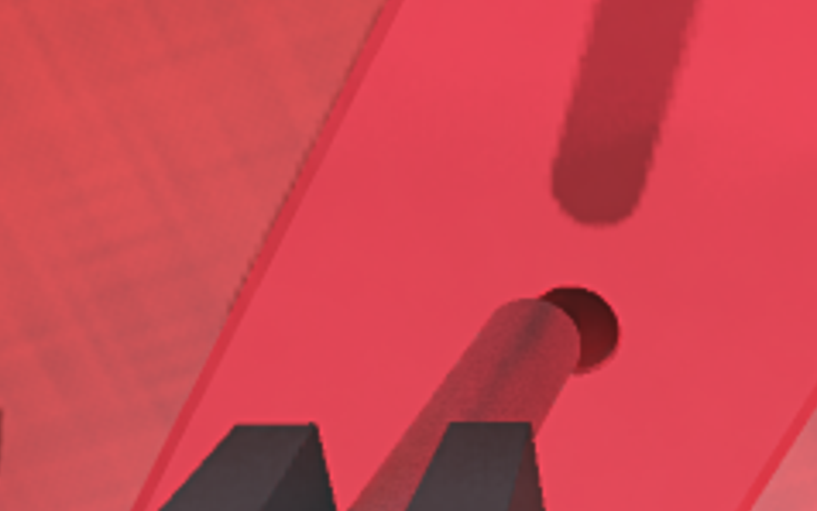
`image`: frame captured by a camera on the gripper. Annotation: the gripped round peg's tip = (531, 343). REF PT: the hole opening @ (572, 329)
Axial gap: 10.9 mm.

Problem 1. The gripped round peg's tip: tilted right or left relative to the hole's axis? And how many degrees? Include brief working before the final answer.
Tip at (531, 343)
10 mm back along its center line: (495, 399)
If it were straight, that would be at (495, 399)
The difference has a component of 0.1 px right
At about 12.86 px/mm, that's 0.1 / 12.86 = 0.0 mm
Its rear end leans asin(0.0 / 10) = 0° that way
Answer: 0°
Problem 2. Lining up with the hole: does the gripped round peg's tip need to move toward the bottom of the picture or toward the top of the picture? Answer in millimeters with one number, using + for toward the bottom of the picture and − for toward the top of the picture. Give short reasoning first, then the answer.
Tip at (531, 343), hole at (572, 329)
Gap along the axis ≈ 10.9 mm
Pushed straight in, it lands at (565, 291)
Its miss has a component of 38.8 px toward the top of the picture
Scale that way ≈ 10.0 px/mm
Offset = 38.8 / 10.0 = 3.9 mm
Answer: 3.9
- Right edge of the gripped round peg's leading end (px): (580, 342)
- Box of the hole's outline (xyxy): [526, 287, 618, 370]
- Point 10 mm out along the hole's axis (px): (542, 379)
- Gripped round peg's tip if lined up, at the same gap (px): (539, 384)
